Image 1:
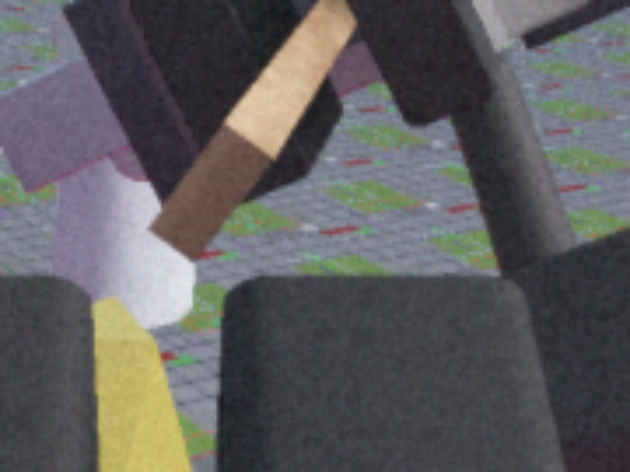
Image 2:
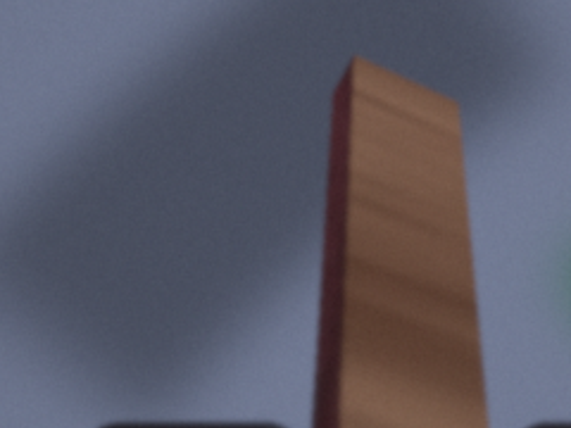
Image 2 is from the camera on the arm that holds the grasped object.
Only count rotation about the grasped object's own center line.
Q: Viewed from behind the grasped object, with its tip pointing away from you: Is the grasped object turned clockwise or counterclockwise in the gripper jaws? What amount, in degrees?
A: 28 degrees clockwise
